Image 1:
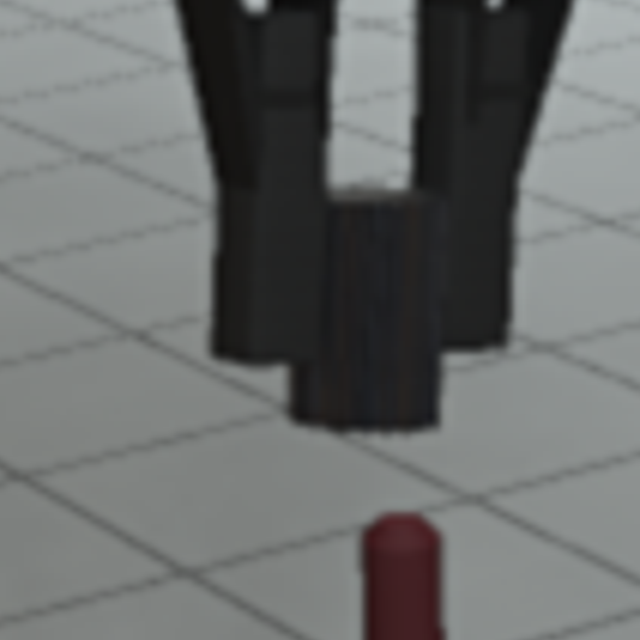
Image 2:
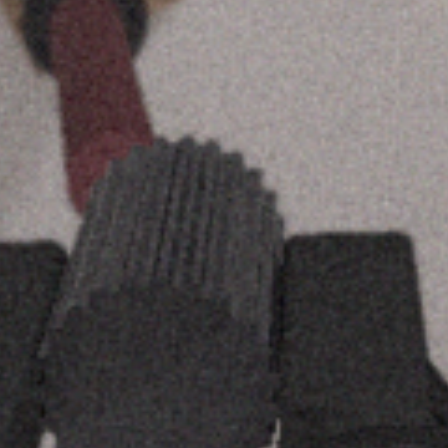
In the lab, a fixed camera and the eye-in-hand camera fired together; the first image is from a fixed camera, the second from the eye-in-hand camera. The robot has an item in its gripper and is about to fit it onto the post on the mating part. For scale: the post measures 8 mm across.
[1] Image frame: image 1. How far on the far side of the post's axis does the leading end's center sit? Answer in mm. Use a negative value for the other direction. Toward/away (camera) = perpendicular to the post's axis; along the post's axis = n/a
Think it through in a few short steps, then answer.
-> Image 1: leading end at (362,422), post at (400,518)
Image 2: leading end at (184,232), post at (117,188)
Let g be the gap along the axis, d the offset away from image 1's camera, and s the offset to the right in image 1
s ≈ -3.3 mm
In image 1 it looks 9.3 mm out along the axis: 0.93 g + 0.36 d = 9.3
In image 2 it looks 4.1 mm across the axis (right is positive): -0.72 d - 0.69 s = 4.1
Solving: g = 11.0 mm, d = -2.5 mm
Final answer: -2.5

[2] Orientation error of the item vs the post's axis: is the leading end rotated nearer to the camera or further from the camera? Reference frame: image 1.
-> Nearer

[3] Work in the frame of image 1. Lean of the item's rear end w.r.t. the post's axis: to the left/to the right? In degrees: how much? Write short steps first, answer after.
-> Leading end at (362,422)
20 mm back along its center line: (372,213)
If it were straight, that would be at (356,221)
The difference has a component of 16.6 px to the right
At about 10.71 px/mm, that's 16.6 / 10.71 = 1.5 mm
Its rear end leans asin(1.5 / 20) = 4° that way, so its leading end points to the left
Final answer: Right, 4°

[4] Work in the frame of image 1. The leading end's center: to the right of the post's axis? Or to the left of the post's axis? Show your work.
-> Leading end at (362,422), post at (400,518)
Gap along the axis ≈ 10.9 mm
Pushed straight on, it lands at (366,529)
Its miss has a component of 34.6 px to the left
Scale that way ≈ 10.47 px/mm
Offset = 34.6 / 10.47 = 3.3 mm
Final answer: Left
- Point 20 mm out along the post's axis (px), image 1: (394,322)
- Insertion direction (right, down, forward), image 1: [0.09, 0.95, 0.31]
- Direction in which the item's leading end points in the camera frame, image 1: [-0.02, 0.99, 0.15]
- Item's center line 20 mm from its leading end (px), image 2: (160,379)
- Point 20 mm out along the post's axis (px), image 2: (135,282)
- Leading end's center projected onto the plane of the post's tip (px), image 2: (170,185)

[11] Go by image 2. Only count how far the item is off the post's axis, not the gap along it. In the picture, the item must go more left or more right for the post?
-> More left

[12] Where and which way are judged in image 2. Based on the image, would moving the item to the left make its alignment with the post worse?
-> No
